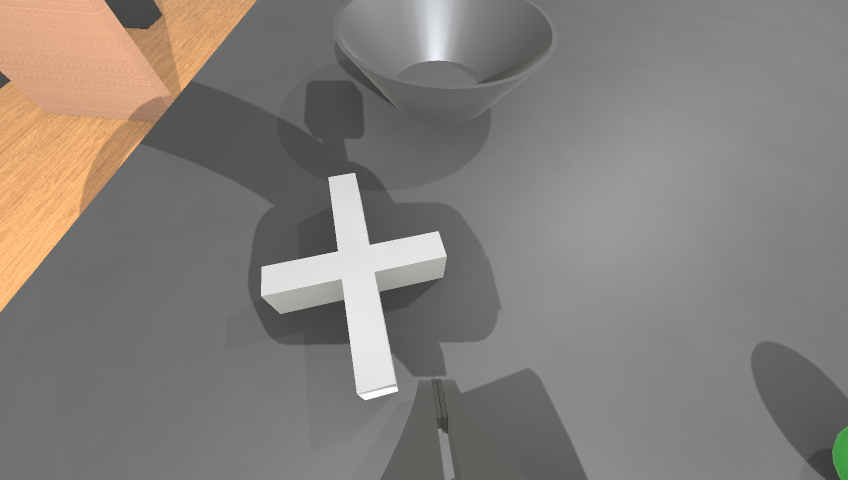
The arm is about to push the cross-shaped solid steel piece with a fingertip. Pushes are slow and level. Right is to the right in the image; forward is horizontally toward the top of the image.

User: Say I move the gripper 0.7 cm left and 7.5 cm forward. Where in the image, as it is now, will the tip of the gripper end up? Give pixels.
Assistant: [421, 245]

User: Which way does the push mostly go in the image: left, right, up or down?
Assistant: up

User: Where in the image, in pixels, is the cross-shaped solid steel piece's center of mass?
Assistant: [359, 272]

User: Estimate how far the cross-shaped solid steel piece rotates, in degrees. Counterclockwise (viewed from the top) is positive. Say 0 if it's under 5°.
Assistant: 22
